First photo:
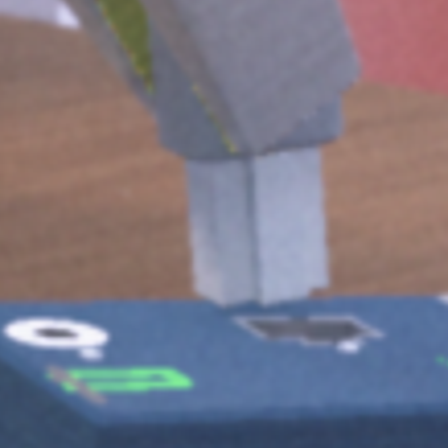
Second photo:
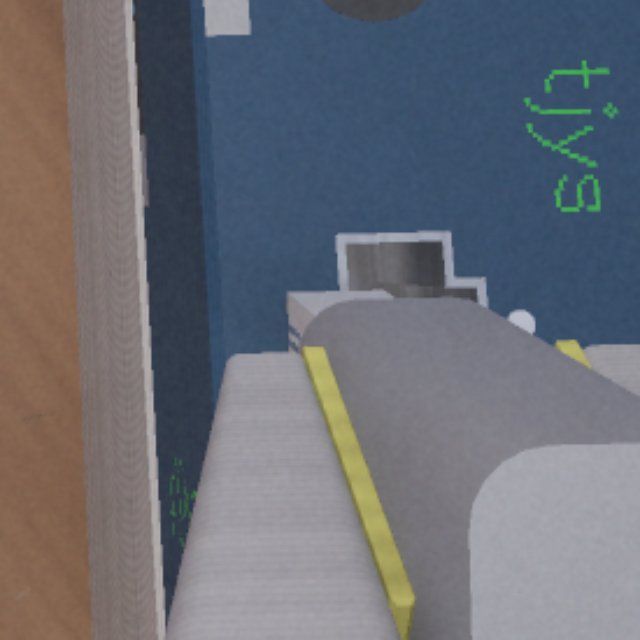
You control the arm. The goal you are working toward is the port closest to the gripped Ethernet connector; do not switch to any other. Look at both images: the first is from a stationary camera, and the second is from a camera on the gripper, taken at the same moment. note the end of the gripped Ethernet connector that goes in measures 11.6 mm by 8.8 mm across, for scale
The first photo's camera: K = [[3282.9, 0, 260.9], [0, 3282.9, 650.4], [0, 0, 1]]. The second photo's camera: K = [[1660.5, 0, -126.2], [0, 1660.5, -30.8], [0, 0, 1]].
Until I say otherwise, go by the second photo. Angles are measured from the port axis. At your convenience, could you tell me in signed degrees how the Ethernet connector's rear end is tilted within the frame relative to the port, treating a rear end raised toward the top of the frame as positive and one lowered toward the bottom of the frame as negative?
-10°

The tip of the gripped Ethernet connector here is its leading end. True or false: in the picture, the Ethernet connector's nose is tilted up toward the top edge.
True

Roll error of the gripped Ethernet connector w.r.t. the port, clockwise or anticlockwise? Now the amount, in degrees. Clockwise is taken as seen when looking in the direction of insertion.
0 deg

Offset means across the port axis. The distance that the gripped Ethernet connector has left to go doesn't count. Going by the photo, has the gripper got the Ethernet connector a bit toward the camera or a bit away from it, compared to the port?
A bit toward the camera, 5 mm.
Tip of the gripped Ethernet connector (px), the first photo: (262, 291)
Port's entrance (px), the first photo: (309, 328)
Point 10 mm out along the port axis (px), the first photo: (319, 229)
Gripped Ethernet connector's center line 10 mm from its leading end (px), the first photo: (254, 193)
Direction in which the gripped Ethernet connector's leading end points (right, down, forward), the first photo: [0.07, 0.93, 0.35]
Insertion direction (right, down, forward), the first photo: [-0.09, 0.94, 0.32]
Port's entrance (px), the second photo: (400, 328)
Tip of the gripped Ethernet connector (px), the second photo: (337, 374)
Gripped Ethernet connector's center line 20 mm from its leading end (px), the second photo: (430, 462)
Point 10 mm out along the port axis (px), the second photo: (452, 336)
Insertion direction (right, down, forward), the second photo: [-0.02, 0.16, 0.99]
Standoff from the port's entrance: 2 mm
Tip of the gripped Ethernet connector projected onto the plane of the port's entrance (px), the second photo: (326, 372)
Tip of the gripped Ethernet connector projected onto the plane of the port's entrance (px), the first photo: (259, 315)

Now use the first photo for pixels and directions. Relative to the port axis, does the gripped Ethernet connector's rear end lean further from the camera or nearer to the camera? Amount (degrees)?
Nearer, 2 deg

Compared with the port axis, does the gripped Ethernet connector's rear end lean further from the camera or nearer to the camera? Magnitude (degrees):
Nearer, 2 deg

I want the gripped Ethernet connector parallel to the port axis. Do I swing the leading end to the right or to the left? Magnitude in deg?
Left, 9 deg

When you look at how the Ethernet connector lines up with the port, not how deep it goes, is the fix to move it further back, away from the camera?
No

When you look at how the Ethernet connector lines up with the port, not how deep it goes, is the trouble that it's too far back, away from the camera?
Yes
